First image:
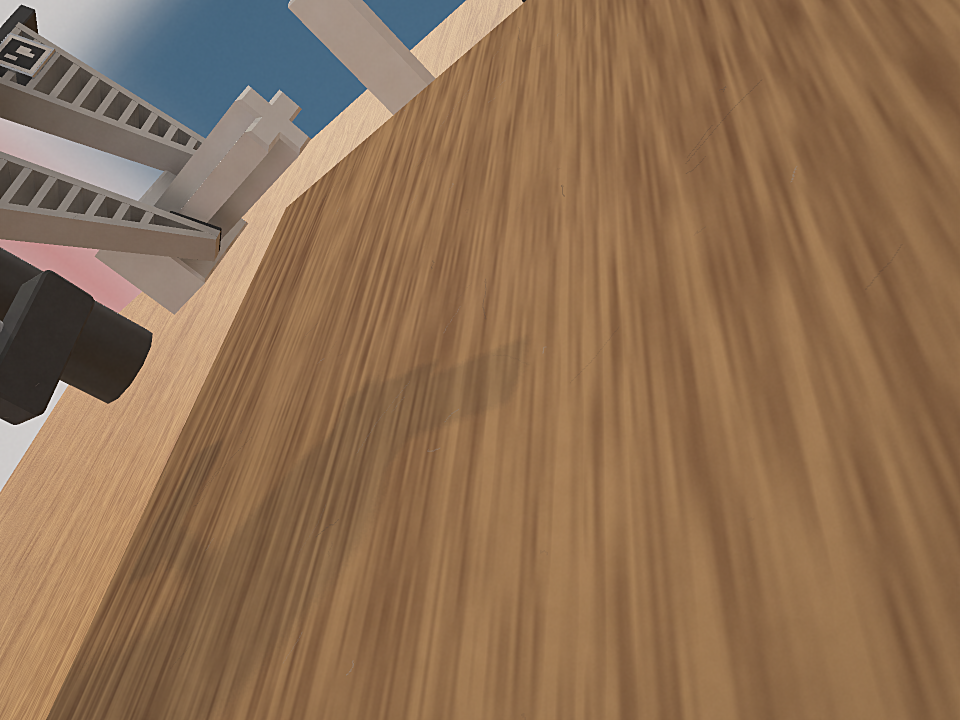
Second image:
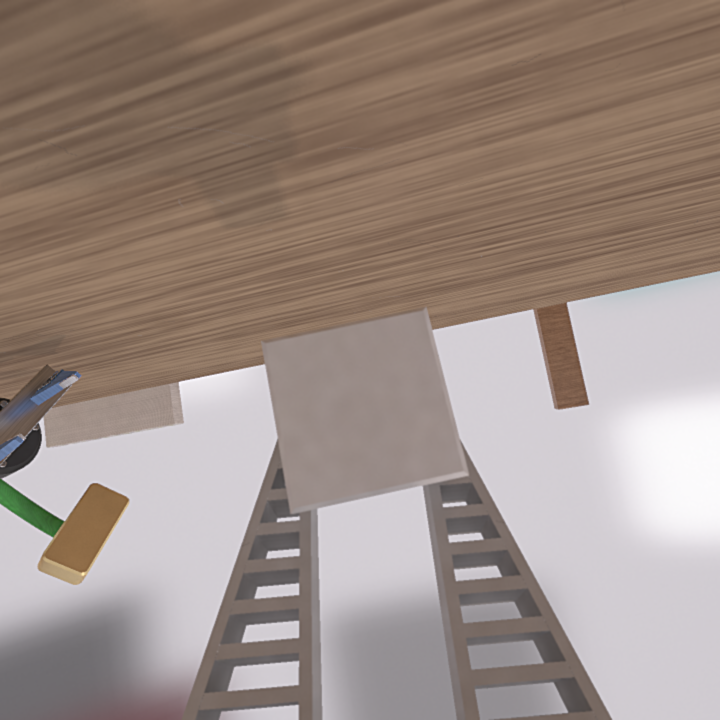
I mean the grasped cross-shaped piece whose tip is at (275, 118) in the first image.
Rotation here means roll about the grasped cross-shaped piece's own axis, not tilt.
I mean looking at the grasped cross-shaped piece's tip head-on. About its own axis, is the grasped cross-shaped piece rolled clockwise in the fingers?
Yes

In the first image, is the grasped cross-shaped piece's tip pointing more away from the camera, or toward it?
Toward
